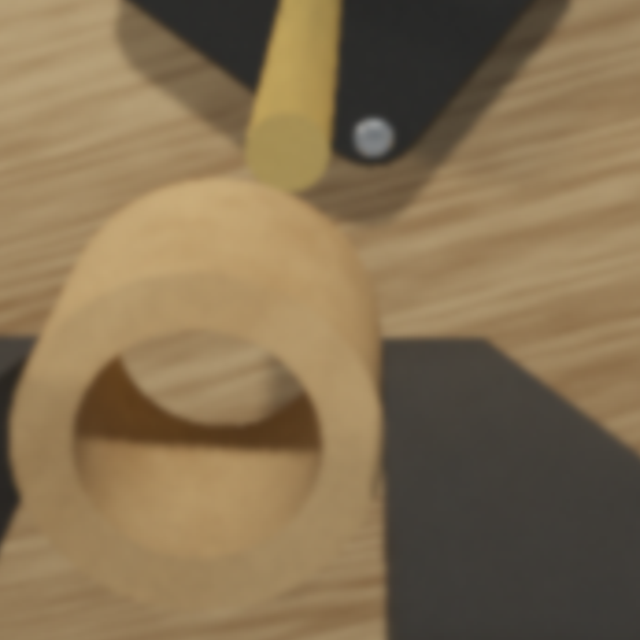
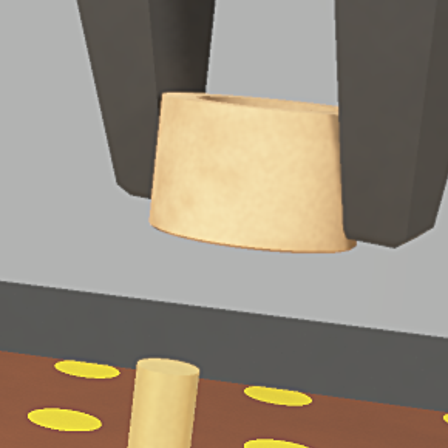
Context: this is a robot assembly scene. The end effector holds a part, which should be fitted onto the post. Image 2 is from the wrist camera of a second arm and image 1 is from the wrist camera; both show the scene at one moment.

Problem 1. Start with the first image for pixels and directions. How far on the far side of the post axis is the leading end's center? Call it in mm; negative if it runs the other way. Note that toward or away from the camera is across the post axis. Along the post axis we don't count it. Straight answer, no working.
8.0

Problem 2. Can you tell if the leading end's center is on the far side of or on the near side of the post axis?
Far side

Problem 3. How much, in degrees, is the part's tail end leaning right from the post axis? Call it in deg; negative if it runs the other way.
0
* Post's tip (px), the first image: [287, 152]
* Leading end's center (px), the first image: [221, 327]
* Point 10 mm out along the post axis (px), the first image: [279, 200]
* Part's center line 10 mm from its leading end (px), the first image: [205, 404]
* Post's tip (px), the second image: [168, 366]
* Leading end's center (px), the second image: [251, 234]
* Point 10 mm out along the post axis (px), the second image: [178, 278]
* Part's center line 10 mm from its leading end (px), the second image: [261, 144]
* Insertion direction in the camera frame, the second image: [-0.08, 0.98, 0.16]
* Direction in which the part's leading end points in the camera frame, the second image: [-0.08, 0.98, 0.16]
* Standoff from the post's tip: 15.2 mm
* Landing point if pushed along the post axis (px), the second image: [234, 366]
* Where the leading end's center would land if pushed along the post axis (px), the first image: [241, 237]
